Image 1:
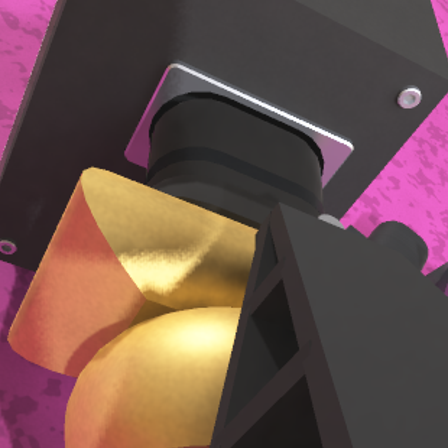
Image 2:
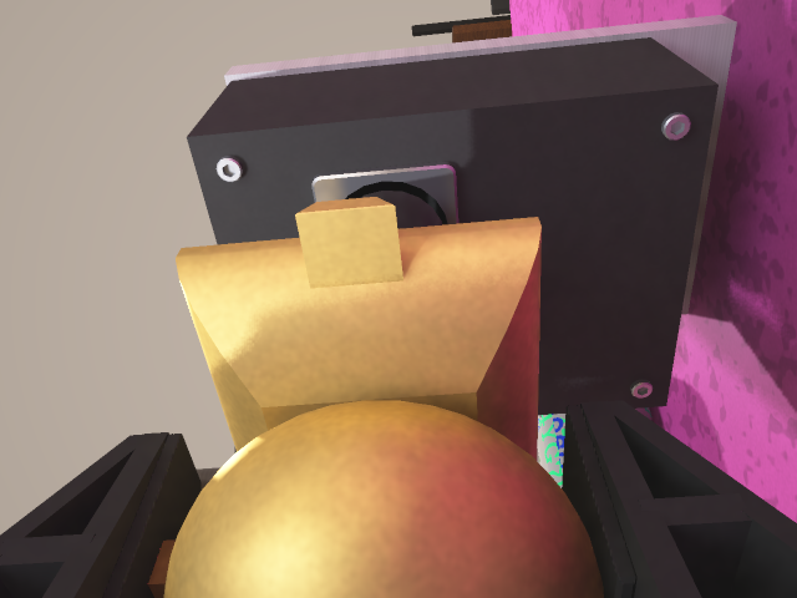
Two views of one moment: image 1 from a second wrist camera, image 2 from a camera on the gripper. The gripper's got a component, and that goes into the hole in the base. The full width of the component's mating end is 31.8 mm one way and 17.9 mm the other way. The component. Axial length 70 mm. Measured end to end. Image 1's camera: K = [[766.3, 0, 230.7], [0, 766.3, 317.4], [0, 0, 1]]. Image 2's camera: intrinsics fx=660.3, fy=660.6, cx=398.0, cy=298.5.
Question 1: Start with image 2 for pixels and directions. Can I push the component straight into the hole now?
Yes. It's lined up and straight, so guide it straight in.
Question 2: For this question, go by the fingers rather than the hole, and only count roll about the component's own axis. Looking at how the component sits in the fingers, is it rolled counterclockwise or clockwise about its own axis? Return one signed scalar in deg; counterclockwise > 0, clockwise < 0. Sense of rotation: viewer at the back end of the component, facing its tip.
0.0
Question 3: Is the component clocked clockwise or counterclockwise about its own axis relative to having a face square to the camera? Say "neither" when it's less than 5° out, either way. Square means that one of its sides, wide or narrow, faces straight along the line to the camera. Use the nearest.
Counterclockwise
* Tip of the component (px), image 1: (237, 154)
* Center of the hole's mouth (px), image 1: (237, 153)
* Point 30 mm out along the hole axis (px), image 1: (234, 274)
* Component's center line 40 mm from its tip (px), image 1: (233, 324)
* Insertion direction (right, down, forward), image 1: [0.02, -0.76, 0.64]
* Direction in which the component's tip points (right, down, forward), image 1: [0.02, -0.76, 0.65]
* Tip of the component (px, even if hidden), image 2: (394, 273)
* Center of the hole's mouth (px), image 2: (394, 272)
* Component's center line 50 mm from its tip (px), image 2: (388, 520)
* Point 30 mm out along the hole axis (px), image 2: (392, 391)
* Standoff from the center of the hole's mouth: 0.2 mm
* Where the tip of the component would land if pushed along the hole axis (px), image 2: (394, 273)
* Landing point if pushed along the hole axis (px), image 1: (237, 153)
